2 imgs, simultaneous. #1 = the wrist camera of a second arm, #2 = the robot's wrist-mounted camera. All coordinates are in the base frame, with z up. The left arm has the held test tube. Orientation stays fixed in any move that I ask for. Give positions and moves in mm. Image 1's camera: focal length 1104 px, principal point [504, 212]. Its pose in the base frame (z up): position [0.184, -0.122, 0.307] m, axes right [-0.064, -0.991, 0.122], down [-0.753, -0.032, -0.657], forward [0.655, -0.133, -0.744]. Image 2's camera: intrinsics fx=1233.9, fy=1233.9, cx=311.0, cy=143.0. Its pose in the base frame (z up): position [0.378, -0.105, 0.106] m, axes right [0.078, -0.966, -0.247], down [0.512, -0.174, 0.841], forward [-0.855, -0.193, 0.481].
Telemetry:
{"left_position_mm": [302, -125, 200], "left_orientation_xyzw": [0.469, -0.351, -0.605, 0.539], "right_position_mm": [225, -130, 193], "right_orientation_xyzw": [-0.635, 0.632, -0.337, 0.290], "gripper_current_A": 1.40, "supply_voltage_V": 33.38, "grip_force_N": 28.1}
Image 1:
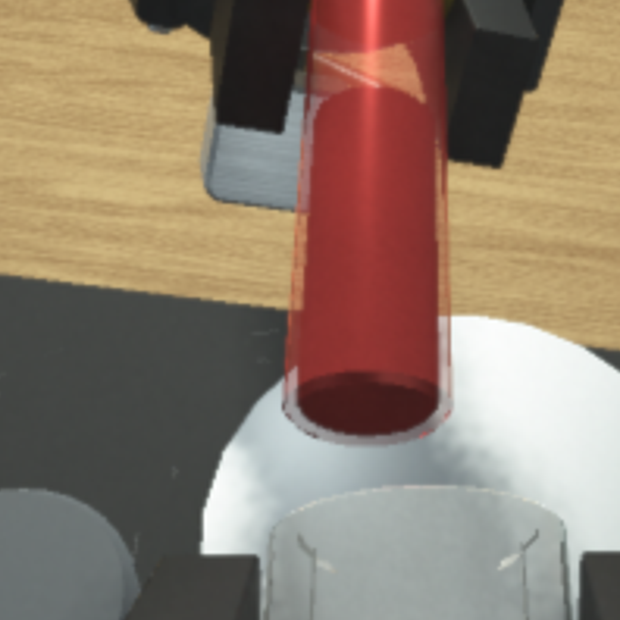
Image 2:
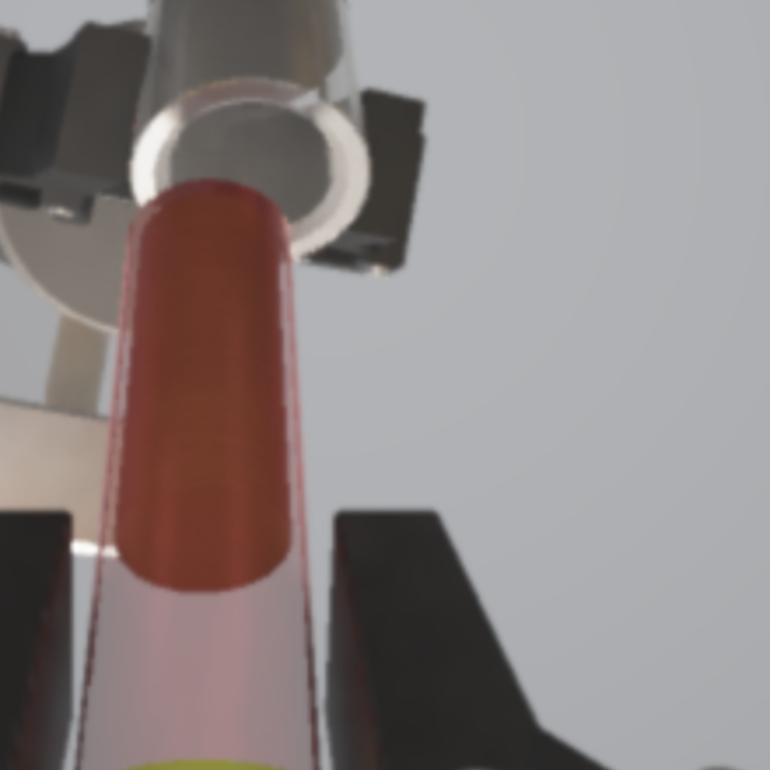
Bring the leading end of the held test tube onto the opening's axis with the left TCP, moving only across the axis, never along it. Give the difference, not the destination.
[0, -6, 2]
